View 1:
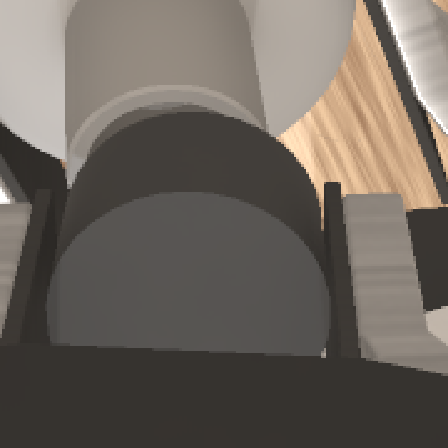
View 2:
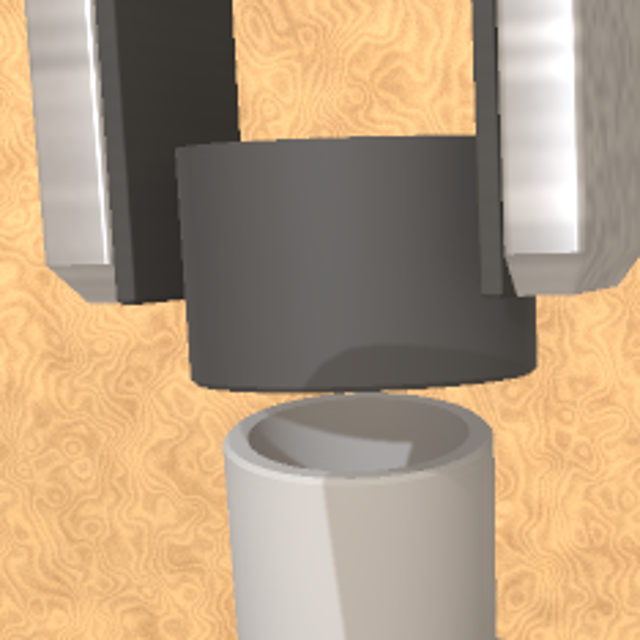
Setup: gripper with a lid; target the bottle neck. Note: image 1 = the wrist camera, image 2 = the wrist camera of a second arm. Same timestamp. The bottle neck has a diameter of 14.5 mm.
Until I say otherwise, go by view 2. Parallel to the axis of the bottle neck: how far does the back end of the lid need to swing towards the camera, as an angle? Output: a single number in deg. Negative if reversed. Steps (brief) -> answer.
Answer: If it were straight, the lid would be seen about 72° from end-on
It's seen about 85° from end-on
Its back end leans 85 - 72 = 13° away from the camera, so its leading end points towards the camera
=> 13
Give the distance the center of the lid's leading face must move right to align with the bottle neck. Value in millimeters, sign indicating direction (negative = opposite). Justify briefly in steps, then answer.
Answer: Leading end at (365,376), bottle neck at (358,432)
Gap along the axis ≈ 3.9 mm
Pushed straight on, it lands at (368,447)
Its miss has a component of 9.0 px right
Scale that way ≈ 18.86 px/mm
Offset = 9.0 / 18.86 = 0.5 mm
=> -0.5
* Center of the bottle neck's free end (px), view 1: (170,170)
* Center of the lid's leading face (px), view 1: (193,226)
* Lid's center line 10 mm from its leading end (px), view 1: (189,302)
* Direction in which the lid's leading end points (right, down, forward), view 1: [-0.04, -0.43, 0.90]
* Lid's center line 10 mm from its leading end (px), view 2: (356,179)
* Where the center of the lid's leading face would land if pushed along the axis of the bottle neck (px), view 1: (189,190)
